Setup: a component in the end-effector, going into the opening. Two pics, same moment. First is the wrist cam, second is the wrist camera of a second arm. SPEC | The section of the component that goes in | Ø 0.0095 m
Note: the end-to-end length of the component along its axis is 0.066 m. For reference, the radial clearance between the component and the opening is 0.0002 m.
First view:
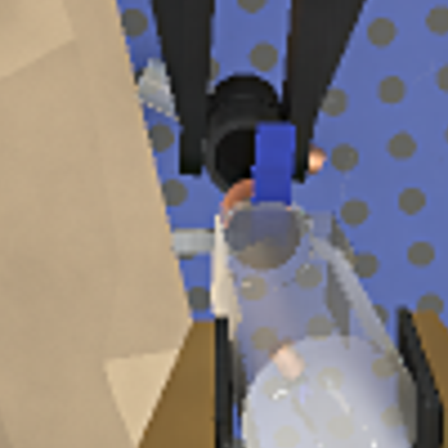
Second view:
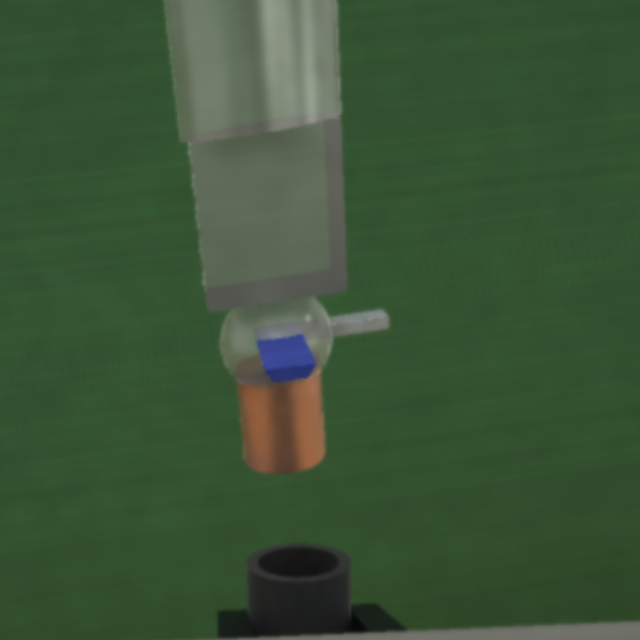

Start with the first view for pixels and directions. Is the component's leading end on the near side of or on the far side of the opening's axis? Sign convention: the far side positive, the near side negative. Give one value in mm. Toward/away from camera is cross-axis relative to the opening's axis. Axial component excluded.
3.1
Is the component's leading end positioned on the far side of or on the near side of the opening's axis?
Far side
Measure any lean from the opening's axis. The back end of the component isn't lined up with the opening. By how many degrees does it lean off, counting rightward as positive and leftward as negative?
+4.9°
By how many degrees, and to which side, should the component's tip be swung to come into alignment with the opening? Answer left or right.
4.9 degrees, right
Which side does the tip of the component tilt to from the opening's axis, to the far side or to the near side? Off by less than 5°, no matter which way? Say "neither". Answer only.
Far side
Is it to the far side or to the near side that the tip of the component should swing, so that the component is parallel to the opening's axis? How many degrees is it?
6.8° to the near side
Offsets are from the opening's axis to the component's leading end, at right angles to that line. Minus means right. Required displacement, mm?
0.7 mm
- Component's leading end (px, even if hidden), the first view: (254, 210)
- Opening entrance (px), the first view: (246, 158)
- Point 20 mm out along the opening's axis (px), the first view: (249, 212)
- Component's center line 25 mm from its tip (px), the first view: (276, 268)
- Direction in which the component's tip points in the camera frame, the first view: [-0.11, -0.25, 0.96]
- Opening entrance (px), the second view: (298, 561)
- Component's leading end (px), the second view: (284, 458)
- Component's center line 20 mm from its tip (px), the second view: (271, 290)
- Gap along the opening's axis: 12.3 mm
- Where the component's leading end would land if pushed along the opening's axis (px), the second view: (286, 553)
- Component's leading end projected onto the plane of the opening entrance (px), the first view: (252, 177)
